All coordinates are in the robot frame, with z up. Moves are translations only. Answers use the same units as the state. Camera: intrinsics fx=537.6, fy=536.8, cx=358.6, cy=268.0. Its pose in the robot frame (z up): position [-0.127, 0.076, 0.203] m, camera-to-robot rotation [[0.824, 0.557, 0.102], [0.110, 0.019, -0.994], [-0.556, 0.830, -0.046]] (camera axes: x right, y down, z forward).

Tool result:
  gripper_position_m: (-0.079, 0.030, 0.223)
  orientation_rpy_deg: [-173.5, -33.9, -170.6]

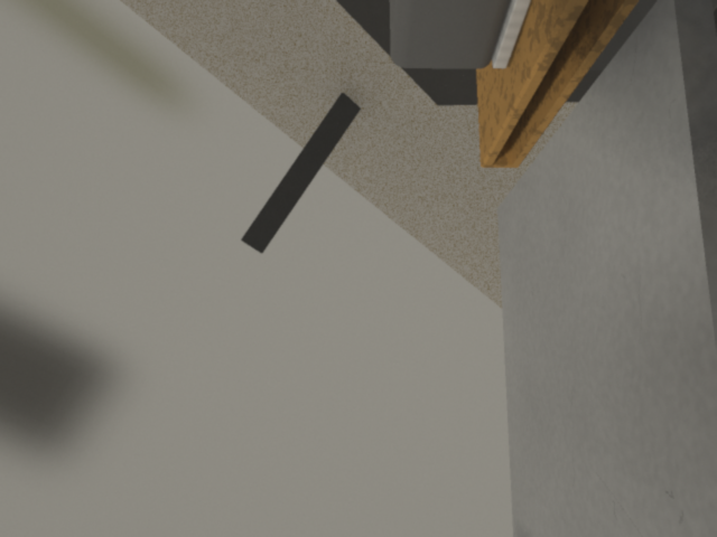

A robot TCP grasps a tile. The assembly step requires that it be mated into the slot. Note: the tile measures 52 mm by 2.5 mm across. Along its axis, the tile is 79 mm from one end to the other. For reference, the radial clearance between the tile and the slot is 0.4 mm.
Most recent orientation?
[-173.5, -33.9, -170.6]
